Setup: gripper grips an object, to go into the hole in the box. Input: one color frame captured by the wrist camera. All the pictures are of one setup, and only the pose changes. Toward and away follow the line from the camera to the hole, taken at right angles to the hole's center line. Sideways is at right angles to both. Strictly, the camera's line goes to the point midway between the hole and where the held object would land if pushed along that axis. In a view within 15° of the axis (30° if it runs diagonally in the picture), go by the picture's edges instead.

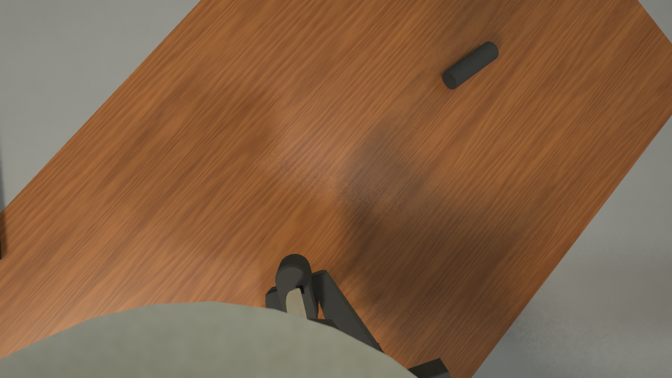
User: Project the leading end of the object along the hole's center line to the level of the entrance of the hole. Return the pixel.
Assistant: (297, 290)

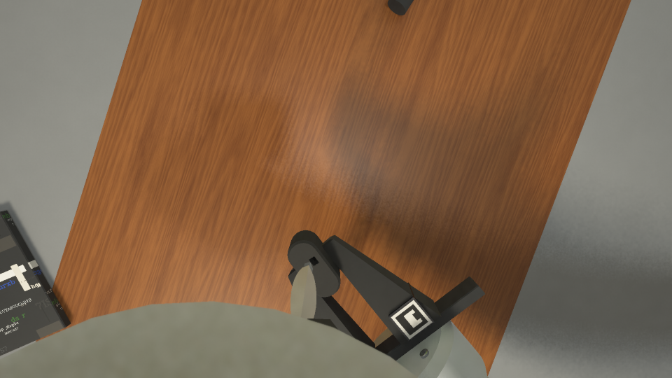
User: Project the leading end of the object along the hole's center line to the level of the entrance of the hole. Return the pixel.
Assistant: (310, 256)

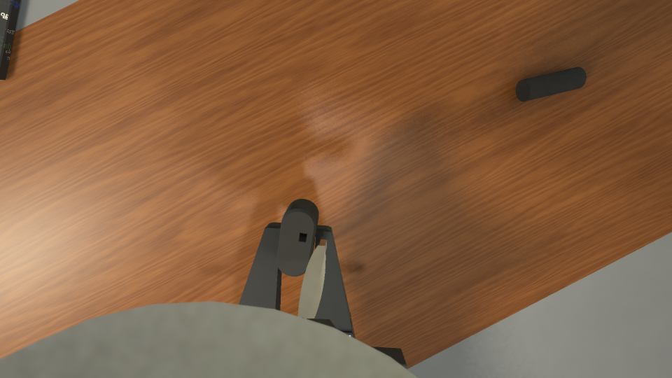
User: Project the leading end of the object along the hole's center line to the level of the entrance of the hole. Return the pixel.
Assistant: (324, 242)

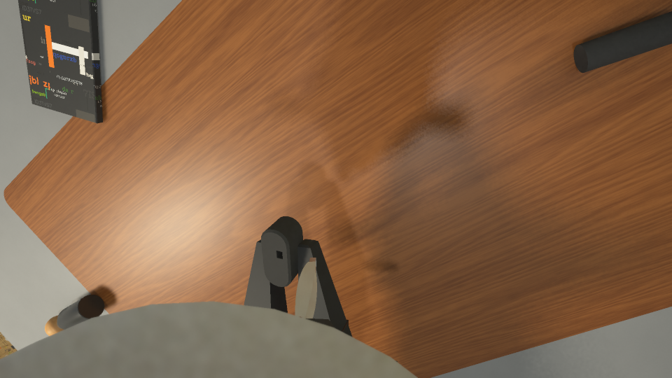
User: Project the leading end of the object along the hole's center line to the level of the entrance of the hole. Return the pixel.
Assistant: (315, 258)

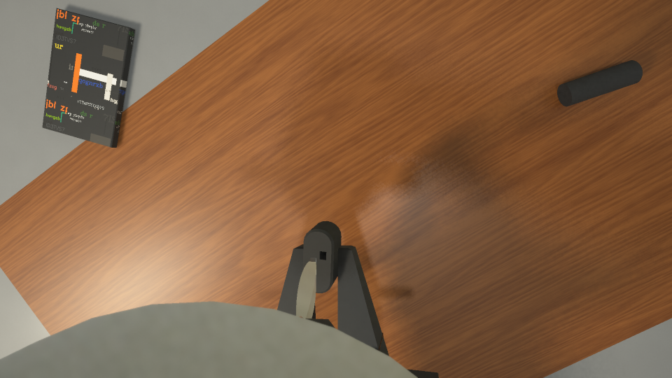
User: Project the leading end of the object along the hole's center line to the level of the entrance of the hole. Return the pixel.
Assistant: (320, 252)
